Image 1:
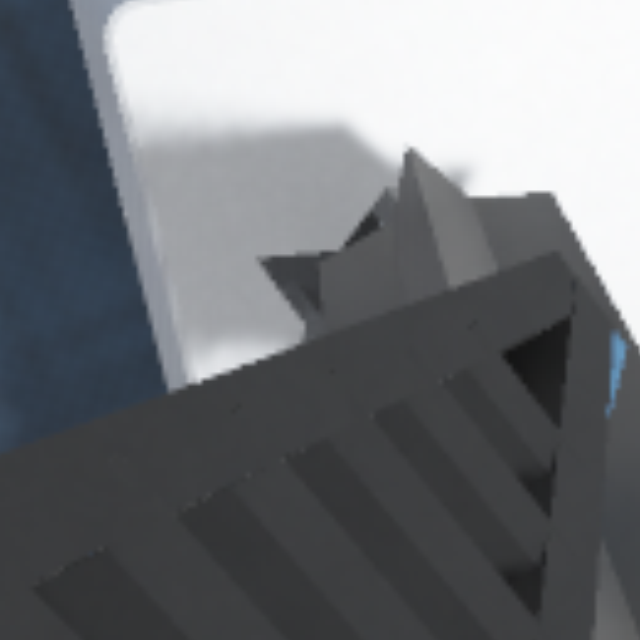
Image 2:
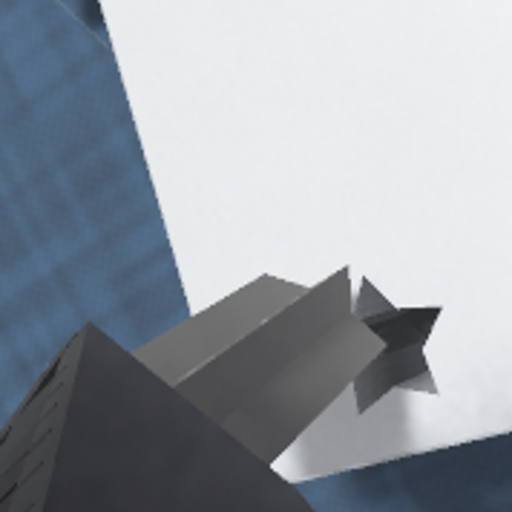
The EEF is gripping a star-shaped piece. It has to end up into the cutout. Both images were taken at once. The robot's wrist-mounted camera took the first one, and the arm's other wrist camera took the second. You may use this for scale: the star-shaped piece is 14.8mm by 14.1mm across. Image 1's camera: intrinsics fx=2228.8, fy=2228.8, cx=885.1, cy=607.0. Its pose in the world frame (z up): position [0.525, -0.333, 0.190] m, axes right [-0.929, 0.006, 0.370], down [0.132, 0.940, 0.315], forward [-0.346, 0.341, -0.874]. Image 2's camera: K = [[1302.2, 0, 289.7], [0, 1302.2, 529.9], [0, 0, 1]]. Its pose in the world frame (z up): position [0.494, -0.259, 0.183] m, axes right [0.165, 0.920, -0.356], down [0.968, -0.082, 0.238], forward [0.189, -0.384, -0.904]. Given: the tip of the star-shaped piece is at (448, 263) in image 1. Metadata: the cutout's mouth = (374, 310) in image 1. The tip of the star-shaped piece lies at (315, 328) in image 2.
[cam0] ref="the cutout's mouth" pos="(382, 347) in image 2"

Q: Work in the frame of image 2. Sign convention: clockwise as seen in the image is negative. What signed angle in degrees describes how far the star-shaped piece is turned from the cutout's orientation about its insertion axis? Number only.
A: 26
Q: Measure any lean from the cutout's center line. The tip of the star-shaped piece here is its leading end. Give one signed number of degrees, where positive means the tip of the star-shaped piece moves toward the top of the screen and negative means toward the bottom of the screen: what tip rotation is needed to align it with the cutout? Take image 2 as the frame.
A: -8
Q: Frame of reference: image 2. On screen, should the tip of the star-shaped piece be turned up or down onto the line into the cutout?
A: down
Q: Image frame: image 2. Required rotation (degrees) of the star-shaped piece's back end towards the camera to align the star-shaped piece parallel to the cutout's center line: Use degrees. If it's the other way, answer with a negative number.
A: -1
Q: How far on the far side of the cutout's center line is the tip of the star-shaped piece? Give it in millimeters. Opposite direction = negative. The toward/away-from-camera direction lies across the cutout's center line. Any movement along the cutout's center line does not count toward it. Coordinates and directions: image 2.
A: 4
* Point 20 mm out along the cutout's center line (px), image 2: (321, 370)
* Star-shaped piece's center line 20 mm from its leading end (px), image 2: (255, 377)
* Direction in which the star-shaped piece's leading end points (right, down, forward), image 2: [0.29, -0.36, 0.89]
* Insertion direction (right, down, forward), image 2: [0.36, -0.24, 0.90]
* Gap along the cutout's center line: 8 mm
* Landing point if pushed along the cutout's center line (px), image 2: (341, 321)
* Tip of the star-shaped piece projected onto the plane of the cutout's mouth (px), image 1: (423, 240)
